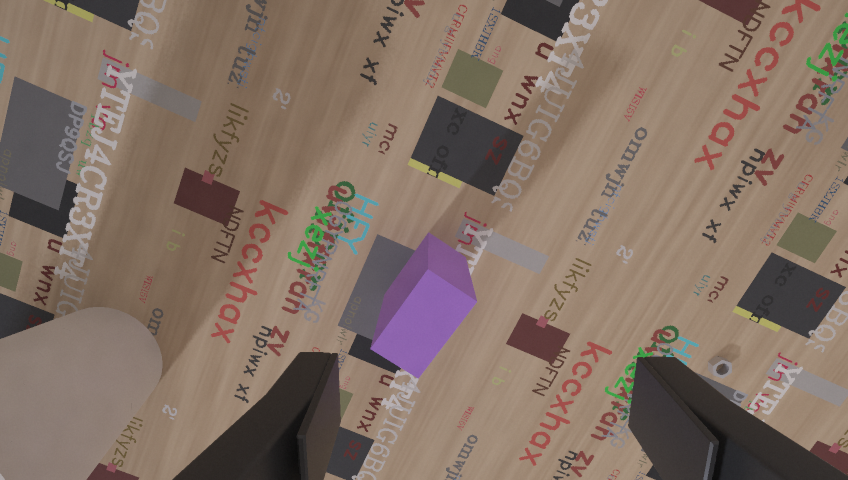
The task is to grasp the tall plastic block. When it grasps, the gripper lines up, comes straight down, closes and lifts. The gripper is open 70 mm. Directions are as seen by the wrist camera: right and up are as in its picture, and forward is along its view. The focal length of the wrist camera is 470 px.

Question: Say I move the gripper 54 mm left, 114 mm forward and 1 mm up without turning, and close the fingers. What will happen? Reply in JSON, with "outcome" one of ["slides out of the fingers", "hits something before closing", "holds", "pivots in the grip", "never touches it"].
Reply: {"outcome": "hits something before closing"}
